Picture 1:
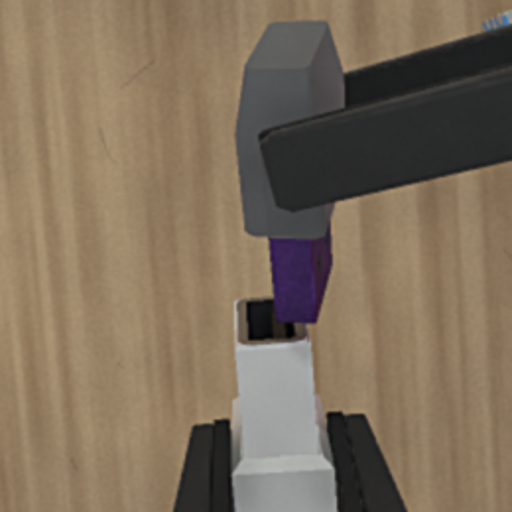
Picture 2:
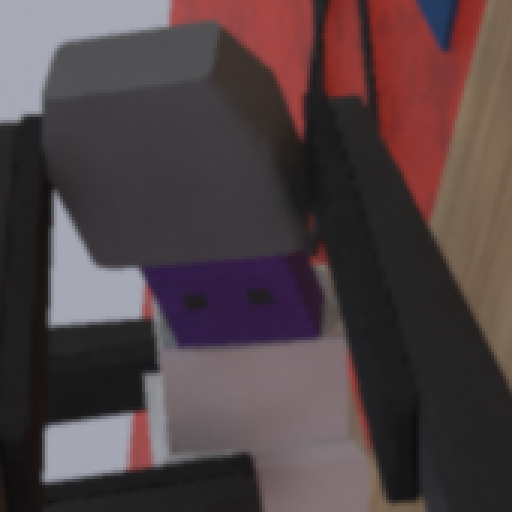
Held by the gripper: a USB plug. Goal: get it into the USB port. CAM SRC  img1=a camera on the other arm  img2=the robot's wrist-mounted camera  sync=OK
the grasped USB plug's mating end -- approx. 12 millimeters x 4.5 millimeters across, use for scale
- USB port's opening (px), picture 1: (269, 318)
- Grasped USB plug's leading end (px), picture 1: (305, 292)
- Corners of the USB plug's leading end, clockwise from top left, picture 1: (294, 262), (333, 264), (316, 325), (275, 323)
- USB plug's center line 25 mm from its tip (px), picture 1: (290, 83)
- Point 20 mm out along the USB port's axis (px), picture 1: (255, 144)
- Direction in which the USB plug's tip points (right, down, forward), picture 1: [0.12, 0.85, 0.50]
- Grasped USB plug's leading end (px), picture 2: (252, 322)
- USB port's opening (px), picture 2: (245, 306)
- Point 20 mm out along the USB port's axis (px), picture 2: (235, 127)
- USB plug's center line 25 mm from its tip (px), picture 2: (149, 101)
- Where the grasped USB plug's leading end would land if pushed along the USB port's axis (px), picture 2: (253, 346)
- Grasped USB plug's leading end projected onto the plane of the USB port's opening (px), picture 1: (306, 316)
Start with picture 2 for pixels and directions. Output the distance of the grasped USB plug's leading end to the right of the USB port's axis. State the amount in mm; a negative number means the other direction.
+0.4
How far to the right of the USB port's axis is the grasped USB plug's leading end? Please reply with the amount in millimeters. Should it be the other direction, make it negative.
+0.4
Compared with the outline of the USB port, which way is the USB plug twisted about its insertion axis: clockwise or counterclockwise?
It's twisted clockwise.
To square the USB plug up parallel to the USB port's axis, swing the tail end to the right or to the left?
Right
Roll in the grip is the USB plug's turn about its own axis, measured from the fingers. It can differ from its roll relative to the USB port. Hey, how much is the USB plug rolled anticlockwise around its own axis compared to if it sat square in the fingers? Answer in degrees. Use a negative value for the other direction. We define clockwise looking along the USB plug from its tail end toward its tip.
-13
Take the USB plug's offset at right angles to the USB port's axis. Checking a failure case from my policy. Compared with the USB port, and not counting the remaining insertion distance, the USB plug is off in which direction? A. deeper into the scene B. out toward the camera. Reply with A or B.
B
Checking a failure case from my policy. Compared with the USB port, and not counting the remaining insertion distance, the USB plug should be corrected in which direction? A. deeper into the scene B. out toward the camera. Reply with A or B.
A
